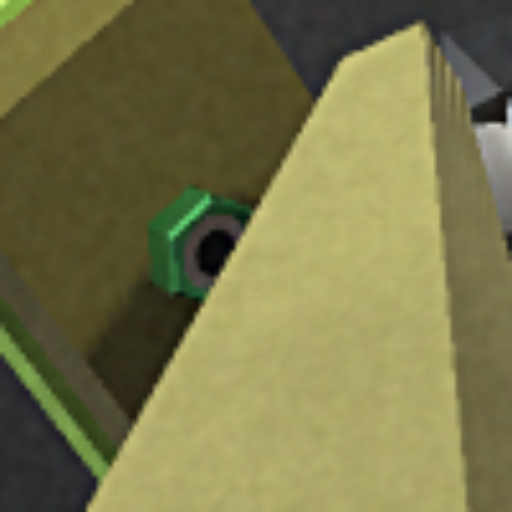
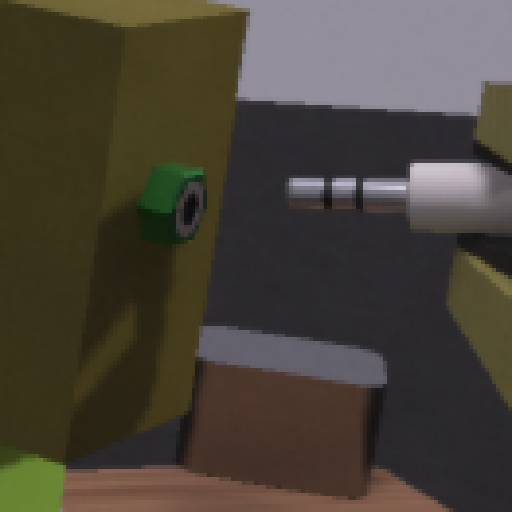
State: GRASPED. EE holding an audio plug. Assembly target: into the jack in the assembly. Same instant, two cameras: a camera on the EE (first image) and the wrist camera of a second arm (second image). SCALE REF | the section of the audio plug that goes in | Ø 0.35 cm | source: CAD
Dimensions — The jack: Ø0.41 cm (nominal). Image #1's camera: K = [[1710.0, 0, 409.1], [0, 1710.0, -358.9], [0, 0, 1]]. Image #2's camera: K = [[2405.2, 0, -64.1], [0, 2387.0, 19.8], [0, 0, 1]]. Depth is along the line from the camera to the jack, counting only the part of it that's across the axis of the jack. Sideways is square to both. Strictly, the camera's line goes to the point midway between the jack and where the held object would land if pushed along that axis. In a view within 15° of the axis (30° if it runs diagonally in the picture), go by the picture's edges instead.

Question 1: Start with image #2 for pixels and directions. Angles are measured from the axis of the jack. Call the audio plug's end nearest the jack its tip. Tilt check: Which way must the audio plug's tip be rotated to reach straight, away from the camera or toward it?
The tip must be rotated 13° away from the camera.
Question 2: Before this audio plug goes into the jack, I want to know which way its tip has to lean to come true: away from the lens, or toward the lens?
Away from the lens
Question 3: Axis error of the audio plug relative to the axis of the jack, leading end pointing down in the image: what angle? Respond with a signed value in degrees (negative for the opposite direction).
13
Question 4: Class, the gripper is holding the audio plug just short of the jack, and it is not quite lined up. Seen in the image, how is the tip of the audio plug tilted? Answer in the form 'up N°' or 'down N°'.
down 13°
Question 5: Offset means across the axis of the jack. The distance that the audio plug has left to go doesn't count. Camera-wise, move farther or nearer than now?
Nearer
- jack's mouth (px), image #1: x=216, y=252
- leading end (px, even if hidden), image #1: x=282, y=214
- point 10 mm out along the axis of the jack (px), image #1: x=272, y=281
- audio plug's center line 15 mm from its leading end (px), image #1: x=394, y=195
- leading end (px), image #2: x=288, y=192
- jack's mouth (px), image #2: x=189, y=209
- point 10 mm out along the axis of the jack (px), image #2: x=267, y=229
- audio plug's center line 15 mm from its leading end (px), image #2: x=422, y=196
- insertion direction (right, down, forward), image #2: [-0.82, -0.20, 0.53]
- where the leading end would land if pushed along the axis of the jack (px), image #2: x=209, y=172
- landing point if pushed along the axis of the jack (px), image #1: x=224, y=188
